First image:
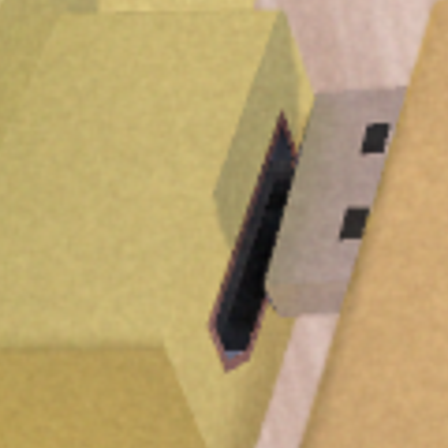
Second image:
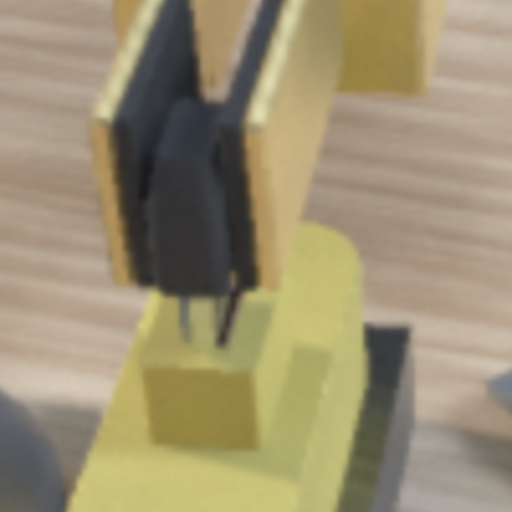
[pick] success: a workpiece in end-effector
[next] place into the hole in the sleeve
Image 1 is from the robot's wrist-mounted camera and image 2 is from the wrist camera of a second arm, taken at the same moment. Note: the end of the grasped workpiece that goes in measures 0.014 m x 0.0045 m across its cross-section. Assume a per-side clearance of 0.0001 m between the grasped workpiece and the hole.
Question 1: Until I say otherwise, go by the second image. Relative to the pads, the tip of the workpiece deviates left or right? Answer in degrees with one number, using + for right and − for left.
-3
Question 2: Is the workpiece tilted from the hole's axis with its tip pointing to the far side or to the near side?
far side
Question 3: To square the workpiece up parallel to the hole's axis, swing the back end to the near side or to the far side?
far side
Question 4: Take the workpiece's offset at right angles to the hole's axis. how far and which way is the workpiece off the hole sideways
1.0 mm left
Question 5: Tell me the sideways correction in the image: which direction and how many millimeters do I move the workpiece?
Right, 1.0 mm
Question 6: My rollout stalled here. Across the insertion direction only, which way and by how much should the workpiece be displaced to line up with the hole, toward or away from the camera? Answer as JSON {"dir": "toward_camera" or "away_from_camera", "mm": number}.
{"dir": "away_from_camera", "mm": 2.8}
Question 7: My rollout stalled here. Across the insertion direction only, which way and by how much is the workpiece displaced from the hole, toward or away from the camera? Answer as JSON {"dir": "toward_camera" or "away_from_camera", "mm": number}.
{"dir": "toward_camera", "mm": 2.8}
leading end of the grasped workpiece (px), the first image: [298, 212]
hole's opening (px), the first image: [259, 249]
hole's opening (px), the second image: [214, 312]
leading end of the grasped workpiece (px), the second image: [206, 316]
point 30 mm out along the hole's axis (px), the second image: [191, 97]
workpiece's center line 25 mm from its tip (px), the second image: [193, 142]
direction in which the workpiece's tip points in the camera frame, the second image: [-0.08, 0.72, 0.69]
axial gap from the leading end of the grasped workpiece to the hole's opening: 1.3 mm
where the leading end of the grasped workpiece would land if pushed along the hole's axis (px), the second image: [207, 325]
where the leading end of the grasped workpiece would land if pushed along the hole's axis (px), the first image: [274, 213]
